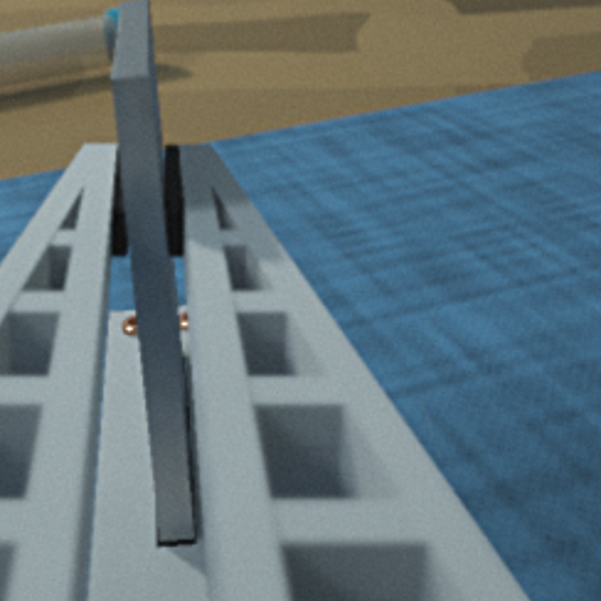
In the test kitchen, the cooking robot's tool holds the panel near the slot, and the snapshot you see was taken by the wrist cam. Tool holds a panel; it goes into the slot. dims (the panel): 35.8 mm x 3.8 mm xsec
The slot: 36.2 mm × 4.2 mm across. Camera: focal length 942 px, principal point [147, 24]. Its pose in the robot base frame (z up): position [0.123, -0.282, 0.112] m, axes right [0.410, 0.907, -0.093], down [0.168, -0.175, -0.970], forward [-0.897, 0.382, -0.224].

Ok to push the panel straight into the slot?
Yes. It's lined up and straight, so slide it straight in.
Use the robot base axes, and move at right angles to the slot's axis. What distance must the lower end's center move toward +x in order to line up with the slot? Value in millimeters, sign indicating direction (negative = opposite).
0.0
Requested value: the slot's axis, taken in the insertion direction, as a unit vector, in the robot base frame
[0.00, 0.00, -1.00]
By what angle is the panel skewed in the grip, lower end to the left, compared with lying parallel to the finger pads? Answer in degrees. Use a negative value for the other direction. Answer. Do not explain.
-5.3
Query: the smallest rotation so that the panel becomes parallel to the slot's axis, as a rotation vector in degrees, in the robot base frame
[0, 0, 0]
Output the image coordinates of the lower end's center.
[172, 433]
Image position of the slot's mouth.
[172, 434]
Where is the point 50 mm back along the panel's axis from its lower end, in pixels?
[135, 50]
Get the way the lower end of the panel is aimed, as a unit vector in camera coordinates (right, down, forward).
[0.09, 0.97, 0.22]
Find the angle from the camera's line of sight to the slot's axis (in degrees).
53.5 degrees
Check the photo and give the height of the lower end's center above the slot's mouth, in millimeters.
0.2 mm
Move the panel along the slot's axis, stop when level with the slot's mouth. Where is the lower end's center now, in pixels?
[173, 434]
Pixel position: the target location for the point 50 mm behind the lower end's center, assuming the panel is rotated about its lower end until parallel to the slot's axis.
[134, 50]
